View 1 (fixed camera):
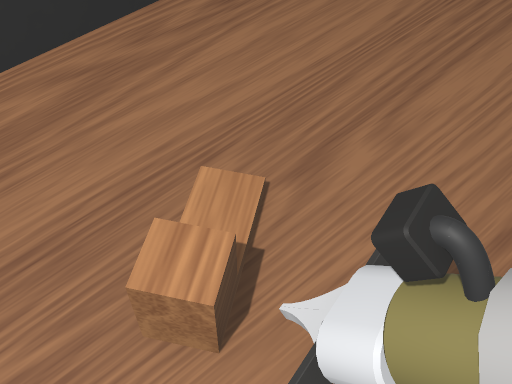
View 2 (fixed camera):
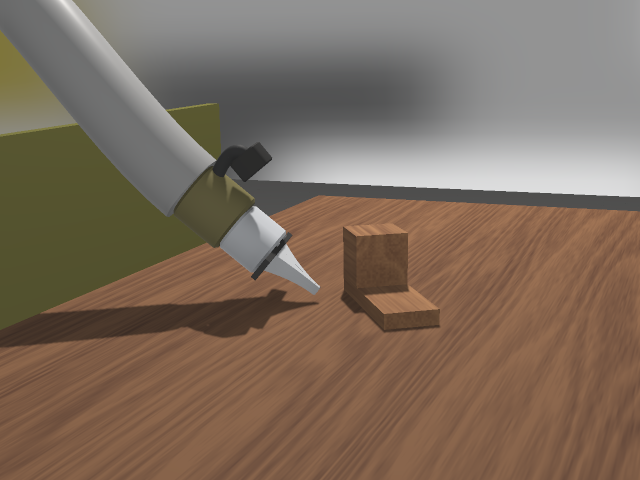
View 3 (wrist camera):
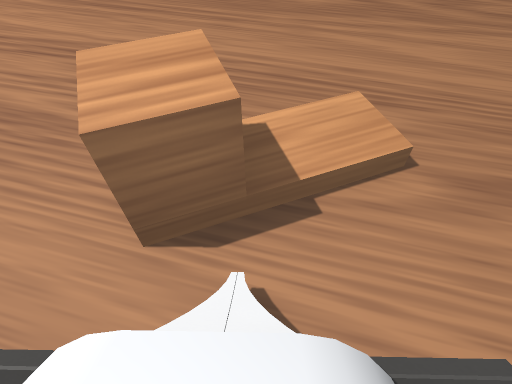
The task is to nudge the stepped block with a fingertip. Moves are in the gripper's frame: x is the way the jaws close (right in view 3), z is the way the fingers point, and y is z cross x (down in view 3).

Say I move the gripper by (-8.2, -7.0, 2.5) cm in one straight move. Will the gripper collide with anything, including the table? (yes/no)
yes
